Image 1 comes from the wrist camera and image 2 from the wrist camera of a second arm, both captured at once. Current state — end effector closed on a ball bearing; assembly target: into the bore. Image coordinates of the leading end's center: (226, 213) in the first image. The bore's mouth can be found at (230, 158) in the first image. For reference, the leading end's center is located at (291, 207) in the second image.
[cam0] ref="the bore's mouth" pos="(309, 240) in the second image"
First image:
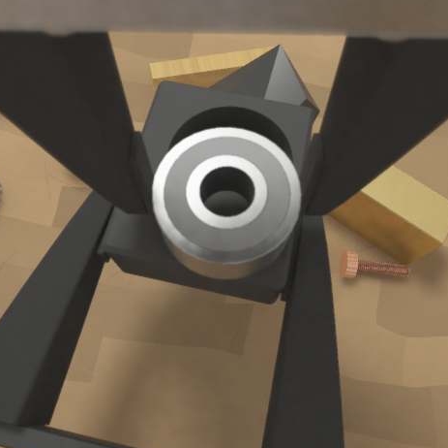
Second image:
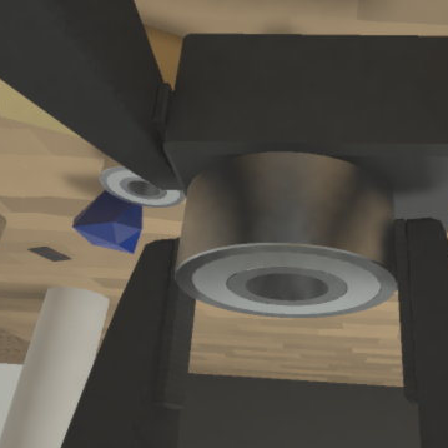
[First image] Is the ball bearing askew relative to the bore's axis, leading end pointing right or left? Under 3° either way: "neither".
neither

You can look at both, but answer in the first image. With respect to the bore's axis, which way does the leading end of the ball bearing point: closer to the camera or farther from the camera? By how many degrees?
0.2° farther

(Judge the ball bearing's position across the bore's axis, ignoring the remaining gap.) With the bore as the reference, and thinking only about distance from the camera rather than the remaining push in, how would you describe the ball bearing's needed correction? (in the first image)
Further from the camera

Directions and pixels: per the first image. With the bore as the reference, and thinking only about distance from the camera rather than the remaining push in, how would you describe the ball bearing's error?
Closer to the camera than the target

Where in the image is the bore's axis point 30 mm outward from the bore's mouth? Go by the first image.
(231, 105)

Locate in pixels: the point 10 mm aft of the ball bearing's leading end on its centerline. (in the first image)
(226, 201)

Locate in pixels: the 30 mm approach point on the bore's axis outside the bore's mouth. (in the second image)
(306, 368)

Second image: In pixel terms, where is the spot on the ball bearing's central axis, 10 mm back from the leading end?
(289, 251)

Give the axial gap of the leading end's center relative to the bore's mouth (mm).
1.5

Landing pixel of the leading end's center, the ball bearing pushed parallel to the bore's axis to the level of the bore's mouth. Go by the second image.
(291, 200)

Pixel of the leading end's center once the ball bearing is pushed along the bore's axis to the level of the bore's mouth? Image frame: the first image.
(226, 215)

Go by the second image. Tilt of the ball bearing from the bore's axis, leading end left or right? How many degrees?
0.6° right
